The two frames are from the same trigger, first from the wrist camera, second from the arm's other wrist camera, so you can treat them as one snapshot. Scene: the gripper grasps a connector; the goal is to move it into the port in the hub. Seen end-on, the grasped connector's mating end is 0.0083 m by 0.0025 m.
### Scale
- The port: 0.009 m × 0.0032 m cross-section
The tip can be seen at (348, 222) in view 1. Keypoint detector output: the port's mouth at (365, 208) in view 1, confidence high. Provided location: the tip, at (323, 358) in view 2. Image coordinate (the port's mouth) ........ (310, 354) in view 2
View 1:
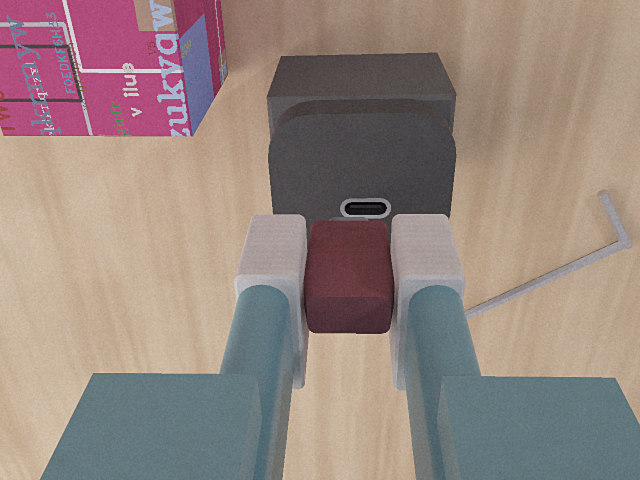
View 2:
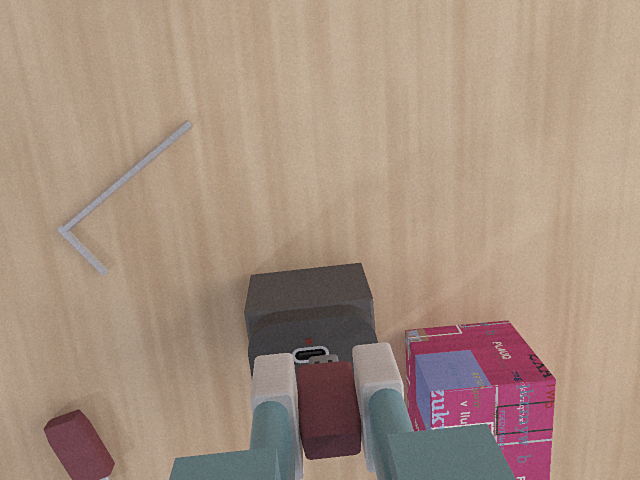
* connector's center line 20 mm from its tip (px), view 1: (348, 270)

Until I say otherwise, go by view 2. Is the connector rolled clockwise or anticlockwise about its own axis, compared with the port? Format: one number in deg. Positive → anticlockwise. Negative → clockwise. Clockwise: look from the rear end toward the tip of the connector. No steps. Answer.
0
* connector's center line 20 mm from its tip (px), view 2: (328, 405)
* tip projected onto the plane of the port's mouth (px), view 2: (322, 350)
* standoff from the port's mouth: 4.4 mm
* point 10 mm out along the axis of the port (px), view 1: (366, 233)
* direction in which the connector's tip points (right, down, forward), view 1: [0.04, -0.46, 0.89]
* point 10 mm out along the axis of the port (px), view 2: (311, 372)
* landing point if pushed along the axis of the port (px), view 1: (348, 211)
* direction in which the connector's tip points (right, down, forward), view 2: [-0.06, -0.42, 0.91]

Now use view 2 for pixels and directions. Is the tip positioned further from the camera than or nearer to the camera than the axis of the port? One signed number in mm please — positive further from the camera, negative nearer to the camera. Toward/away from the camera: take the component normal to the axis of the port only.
-0.8

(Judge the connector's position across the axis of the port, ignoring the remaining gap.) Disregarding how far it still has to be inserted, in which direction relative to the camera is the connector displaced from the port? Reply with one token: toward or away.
toward

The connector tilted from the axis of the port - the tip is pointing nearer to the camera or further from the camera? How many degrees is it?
6° nearer

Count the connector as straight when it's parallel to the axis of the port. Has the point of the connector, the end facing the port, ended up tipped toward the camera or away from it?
Toward the camera
